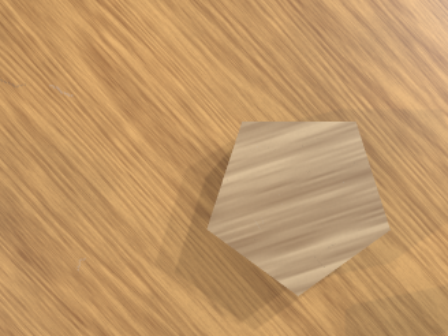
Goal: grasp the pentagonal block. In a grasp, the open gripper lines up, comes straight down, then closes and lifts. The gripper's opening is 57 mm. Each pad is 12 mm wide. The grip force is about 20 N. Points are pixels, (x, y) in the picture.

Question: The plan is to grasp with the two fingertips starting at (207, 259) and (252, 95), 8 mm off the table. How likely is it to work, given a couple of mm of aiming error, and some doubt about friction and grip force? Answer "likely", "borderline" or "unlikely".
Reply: likely
